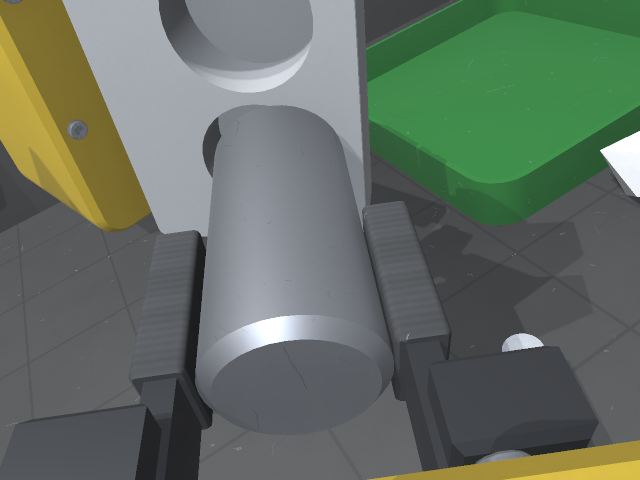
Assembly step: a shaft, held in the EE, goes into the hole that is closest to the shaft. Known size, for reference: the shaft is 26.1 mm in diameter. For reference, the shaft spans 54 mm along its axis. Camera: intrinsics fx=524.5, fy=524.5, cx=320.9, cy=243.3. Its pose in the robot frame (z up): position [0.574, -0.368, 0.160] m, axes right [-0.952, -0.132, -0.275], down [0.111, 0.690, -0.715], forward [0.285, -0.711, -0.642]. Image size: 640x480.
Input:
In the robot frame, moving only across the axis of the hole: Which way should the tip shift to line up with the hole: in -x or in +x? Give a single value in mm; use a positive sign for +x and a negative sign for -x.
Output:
4.6
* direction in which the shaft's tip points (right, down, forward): [-0.10, -0.67, 0.73]
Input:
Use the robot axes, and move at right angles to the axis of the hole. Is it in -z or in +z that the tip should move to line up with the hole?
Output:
-z
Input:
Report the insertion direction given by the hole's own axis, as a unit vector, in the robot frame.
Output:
[0.00, -1.00, 0.01]
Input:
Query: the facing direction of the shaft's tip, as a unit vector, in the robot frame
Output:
[0.23, -0.97, 0.04]
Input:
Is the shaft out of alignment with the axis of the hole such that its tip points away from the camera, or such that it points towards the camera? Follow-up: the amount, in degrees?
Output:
away, 6 degrees
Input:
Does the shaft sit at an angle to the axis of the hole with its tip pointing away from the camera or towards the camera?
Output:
away
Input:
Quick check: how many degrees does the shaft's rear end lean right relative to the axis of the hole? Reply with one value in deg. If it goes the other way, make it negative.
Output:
12
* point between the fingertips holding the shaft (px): [287, 250]
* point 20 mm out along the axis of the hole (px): [243, 224]
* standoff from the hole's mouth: 2.7 mm
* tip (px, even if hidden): [279, 158]
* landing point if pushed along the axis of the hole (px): [282, 151]
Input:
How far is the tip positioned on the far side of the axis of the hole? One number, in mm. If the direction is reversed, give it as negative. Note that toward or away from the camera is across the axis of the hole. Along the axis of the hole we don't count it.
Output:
-4.2
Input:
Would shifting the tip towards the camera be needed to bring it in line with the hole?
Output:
no
